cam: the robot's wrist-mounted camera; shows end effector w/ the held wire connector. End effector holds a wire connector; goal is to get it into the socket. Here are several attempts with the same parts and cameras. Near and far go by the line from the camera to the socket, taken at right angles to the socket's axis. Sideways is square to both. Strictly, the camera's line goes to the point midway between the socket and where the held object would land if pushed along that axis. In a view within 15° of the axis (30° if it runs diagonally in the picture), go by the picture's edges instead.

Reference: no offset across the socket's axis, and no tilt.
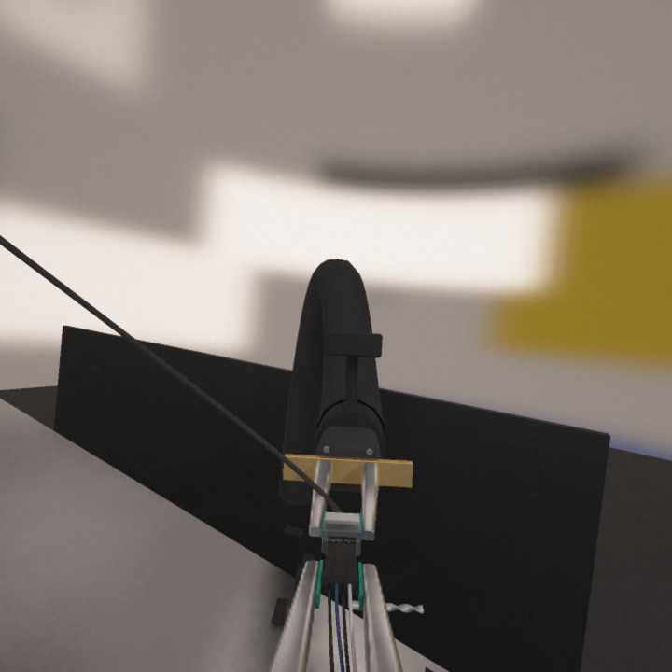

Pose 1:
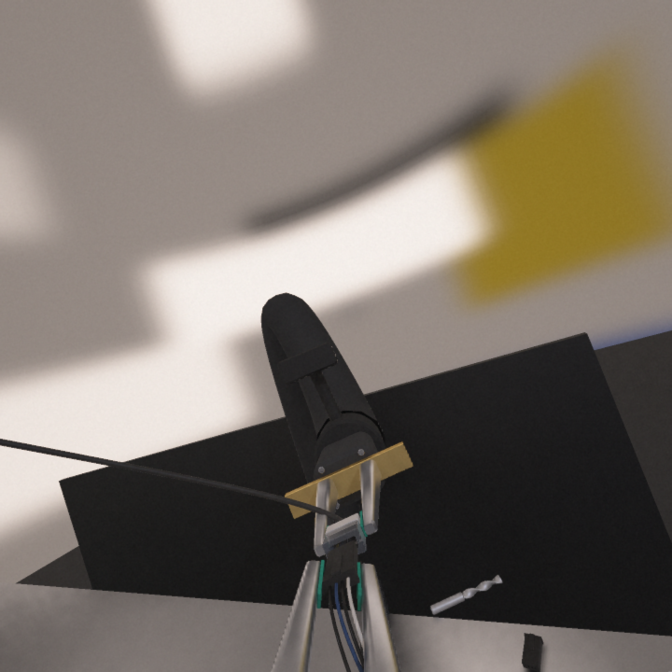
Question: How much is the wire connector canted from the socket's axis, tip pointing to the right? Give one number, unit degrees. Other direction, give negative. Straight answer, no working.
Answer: 0
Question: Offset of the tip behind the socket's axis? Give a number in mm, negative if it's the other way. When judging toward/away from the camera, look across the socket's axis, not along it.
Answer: 0
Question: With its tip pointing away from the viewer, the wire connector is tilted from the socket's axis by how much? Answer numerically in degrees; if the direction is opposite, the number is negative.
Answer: 0
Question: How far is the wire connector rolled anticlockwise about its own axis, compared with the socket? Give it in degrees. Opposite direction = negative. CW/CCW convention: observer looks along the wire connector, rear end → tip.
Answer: 0
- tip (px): (343, 551)
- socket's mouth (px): (343, 547)
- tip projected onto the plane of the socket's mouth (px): (343, 547)

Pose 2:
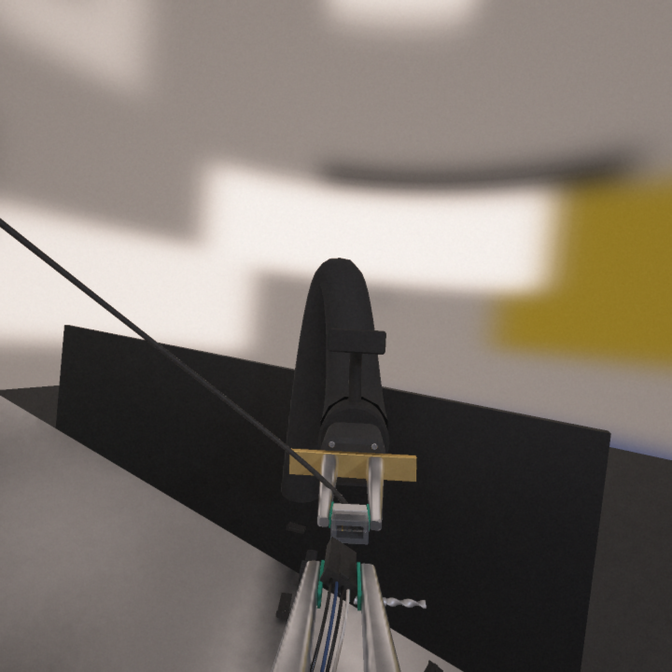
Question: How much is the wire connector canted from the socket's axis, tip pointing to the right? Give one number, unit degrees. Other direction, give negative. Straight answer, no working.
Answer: 0
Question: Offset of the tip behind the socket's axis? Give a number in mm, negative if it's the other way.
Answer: 3
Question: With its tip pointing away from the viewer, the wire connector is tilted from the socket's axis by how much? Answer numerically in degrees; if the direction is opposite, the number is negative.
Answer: 0
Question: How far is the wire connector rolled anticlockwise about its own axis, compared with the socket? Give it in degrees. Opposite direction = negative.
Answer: -29
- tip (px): (341, 548)
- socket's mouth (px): (349, 532)
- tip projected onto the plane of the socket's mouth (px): (341, 539)

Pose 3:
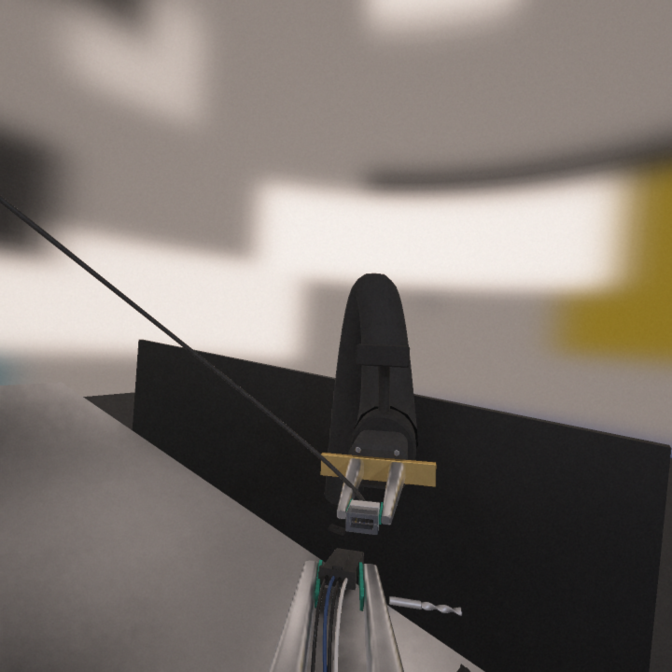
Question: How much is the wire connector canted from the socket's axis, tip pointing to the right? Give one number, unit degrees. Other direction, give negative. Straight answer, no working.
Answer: 5
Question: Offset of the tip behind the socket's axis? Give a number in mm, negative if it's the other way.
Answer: -1
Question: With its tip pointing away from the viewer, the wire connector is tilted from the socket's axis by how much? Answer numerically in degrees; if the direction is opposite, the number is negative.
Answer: 8
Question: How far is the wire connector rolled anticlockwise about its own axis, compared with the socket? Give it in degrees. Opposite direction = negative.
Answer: 0
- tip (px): (349, 556)
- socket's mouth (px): (361, 523)
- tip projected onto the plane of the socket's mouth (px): (359, 521)

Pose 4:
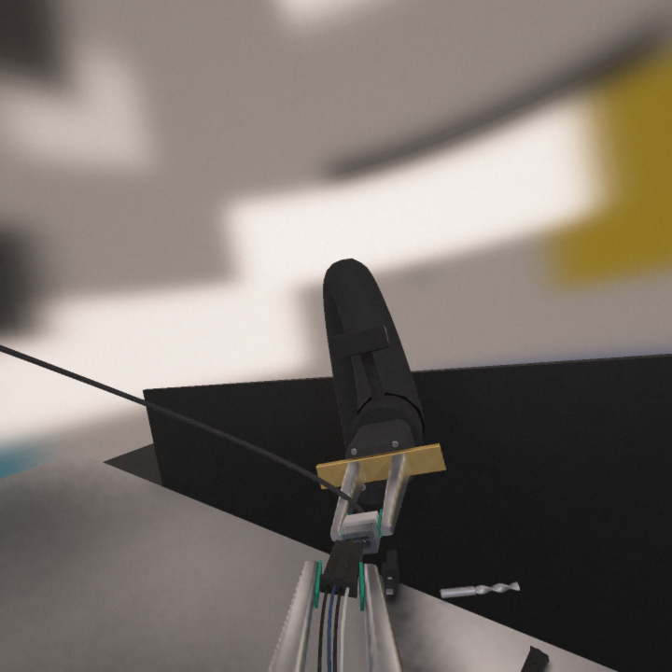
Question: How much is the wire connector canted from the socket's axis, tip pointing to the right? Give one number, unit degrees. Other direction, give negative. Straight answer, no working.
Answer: -3
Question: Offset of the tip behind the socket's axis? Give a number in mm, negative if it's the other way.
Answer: -3
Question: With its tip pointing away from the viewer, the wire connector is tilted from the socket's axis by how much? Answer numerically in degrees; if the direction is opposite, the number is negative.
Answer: -1
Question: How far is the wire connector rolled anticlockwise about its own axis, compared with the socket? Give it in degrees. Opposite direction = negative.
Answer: -15
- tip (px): (349, 546)
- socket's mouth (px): (356, 543)
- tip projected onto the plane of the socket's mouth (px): (353, 535)
